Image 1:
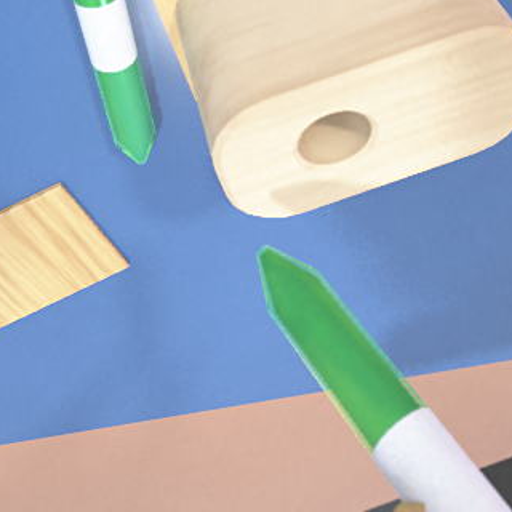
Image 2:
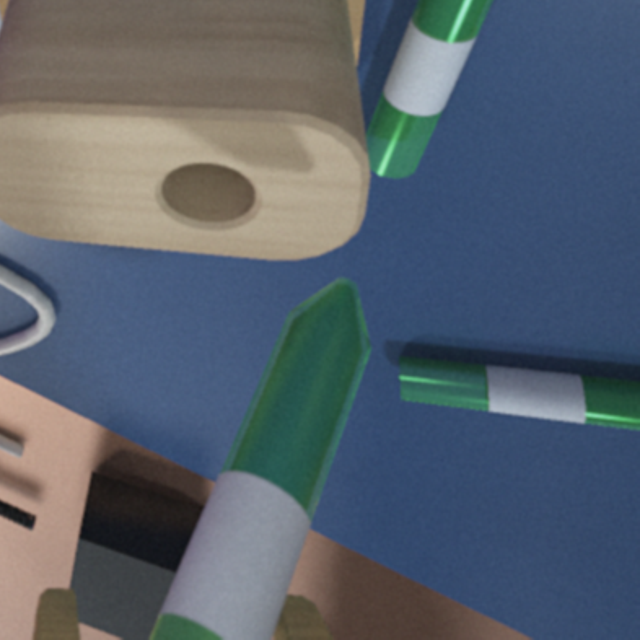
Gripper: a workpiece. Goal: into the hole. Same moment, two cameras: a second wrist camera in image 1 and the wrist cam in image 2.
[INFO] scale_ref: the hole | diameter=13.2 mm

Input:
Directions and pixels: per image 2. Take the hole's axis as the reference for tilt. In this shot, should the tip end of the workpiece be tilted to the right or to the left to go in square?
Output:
It should be tilted to the left.

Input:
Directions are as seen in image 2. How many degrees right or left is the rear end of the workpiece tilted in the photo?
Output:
18° left.

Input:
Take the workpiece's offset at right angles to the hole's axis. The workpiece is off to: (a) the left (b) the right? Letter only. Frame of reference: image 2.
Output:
b

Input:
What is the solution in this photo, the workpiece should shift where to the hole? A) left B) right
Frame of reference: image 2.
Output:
A

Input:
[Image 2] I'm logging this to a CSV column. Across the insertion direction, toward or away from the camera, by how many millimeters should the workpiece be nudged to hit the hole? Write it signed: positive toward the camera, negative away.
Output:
-0.7

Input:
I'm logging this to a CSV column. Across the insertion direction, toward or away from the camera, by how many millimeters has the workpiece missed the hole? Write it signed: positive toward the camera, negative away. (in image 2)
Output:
0.7

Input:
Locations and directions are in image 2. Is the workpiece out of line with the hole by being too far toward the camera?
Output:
Yes
